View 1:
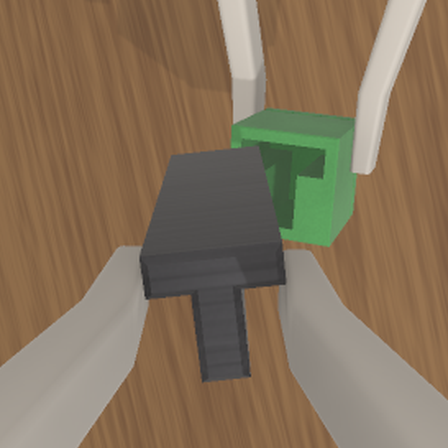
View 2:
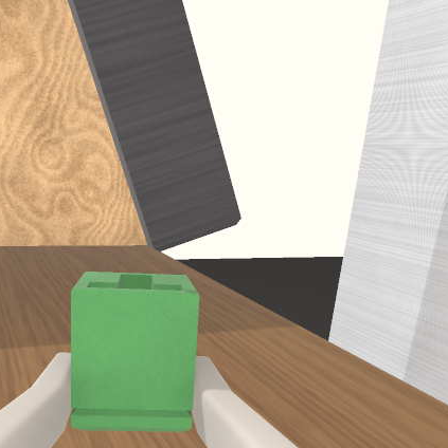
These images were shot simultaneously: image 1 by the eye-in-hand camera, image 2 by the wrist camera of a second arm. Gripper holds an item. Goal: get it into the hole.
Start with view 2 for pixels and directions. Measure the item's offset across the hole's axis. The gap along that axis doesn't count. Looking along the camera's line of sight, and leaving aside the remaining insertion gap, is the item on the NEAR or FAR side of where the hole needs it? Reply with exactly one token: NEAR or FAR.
FAR

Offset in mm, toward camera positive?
-1.0 mm

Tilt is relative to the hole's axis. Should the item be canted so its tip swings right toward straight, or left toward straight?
Left

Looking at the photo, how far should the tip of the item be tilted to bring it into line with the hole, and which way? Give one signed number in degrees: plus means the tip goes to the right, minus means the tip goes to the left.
-20°

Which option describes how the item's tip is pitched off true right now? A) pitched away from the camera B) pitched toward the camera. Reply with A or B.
A

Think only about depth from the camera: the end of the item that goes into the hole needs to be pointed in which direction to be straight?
Toward the camera

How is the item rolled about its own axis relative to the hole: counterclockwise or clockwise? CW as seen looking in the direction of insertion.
counterclockwise

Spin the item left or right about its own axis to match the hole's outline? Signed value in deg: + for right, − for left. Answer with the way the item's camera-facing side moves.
-10
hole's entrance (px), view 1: x=279, y=186
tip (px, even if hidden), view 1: x=219, y=191
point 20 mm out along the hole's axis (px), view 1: x=255, y=206
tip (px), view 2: x=187, y=236
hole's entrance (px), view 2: x=136, y=281
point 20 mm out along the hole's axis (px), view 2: x=138, y=197
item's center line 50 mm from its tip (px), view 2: x=120, y=15
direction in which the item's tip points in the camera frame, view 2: [0.30, 0.92, 0.26]
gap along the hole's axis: 11.4 mm
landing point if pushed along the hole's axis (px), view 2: x=184, y=282
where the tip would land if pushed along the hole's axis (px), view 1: x=235, y=181
